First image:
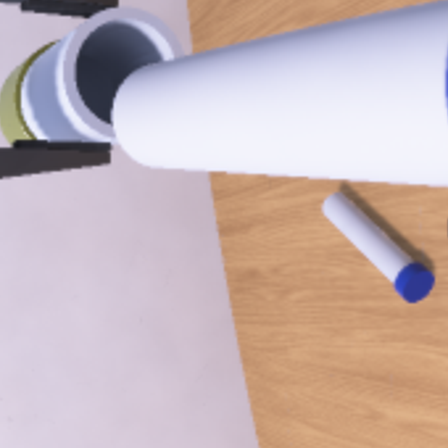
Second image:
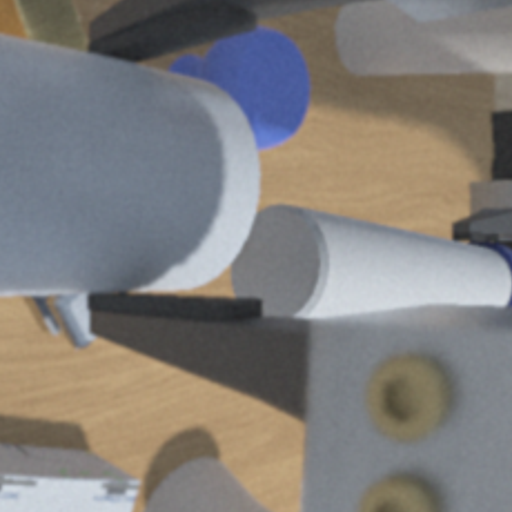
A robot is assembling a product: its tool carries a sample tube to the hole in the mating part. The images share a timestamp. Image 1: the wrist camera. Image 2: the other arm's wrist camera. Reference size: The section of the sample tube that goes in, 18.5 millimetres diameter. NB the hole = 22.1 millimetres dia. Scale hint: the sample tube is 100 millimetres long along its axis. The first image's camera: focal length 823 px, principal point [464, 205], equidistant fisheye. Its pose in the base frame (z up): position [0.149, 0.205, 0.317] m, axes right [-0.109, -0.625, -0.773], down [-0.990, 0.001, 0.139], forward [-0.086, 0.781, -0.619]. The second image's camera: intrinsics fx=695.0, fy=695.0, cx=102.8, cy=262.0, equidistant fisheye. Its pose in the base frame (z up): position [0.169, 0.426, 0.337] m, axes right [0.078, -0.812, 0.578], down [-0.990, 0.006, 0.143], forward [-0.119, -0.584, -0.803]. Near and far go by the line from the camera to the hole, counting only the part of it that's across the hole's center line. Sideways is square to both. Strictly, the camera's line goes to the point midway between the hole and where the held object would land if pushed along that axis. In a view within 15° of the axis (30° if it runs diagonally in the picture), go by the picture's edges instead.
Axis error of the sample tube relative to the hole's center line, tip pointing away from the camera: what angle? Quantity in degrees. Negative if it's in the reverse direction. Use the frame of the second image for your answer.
-1
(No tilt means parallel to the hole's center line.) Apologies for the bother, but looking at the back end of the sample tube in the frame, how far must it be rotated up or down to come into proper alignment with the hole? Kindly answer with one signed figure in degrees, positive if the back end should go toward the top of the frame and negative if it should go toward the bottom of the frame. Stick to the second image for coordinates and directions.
+3°
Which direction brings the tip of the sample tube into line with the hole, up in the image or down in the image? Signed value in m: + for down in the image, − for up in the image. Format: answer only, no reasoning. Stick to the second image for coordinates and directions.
-0.0105
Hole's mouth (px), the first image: [126, 72]
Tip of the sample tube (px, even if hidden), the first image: [159, 115]
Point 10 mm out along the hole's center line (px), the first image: [142, 65]
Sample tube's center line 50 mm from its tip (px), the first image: [301, 103]
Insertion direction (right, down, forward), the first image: [-0.66, -0.01, 0.75]
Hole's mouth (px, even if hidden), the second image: [177, 183]
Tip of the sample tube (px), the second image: [273, 265]
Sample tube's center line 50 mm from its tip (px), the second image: [414, 278]
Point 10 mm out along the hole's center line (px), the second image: [228, 189]
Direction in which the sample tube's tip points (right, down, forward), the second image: [-0.77, -0.06, -0.64]
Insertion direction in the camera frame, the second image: [-0.78, 0.00, -0.62]
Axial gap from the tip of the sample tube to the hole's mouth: 0.0201 m
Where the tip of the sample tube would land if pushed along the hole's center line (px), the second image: [176, 265]
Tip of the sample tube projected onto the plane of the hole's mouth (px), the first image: [125, 124]
